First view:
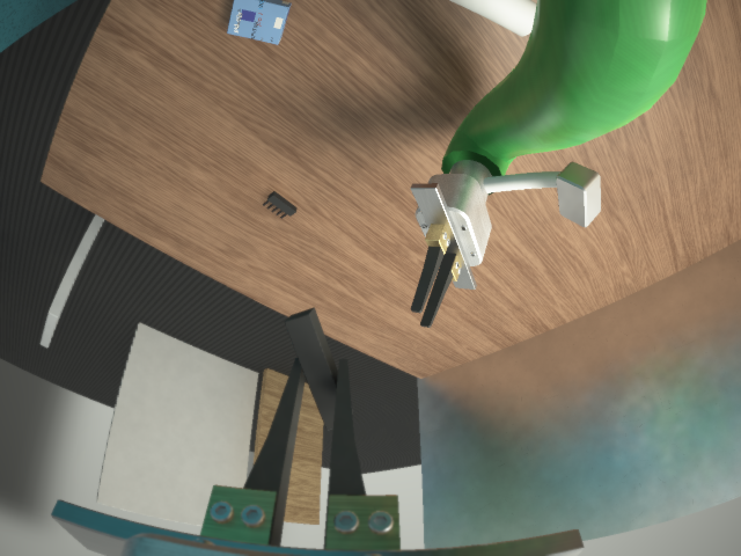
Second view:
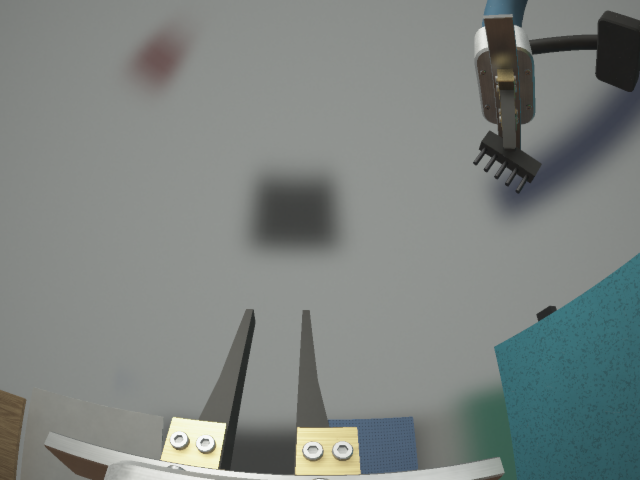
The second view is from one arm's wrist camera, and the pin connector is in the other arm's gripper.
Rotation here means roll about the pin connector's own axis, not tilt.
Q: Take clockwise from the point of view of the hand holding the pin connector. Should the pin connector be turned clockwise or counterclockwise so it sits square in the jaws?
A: clockwise

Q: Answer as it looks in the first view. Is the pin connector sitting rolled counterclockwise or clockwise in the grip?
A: counterclockwise

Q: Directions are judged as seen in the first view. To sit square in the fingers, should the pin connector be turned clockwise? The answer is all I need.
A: yes

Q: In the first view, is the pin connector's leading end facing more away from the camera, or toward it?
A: away
